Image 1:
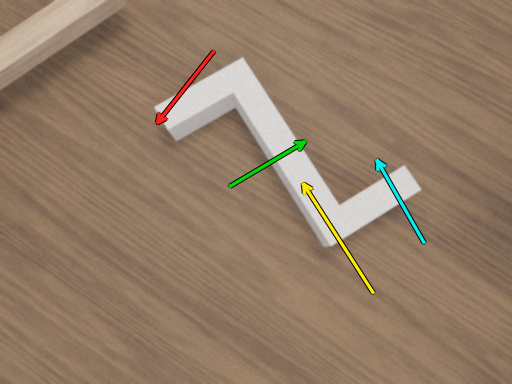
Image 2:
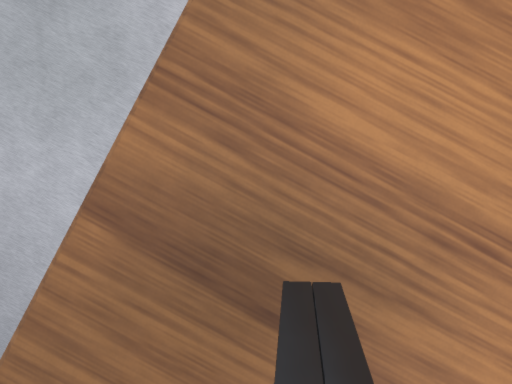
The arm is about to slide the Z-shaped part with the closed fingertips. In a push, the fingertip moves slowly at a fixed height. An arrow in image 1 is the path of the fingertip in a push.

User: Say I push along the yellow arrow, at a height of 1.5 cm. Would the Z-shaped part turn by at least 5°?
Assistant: No.

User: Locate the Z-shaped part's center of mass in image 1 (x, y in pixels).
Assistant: [283, 152]
